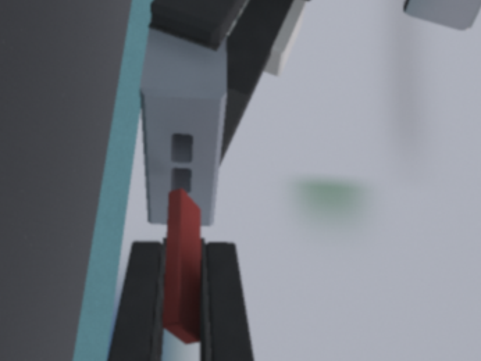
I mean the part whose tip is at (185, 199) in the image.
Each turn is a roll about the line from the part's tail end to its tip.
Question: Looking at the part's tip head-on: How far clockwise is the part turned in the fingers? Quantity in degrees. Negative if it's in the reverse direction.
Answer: 27
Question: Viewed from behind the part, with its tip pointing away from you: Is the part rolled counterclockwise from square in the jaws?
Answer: Yes
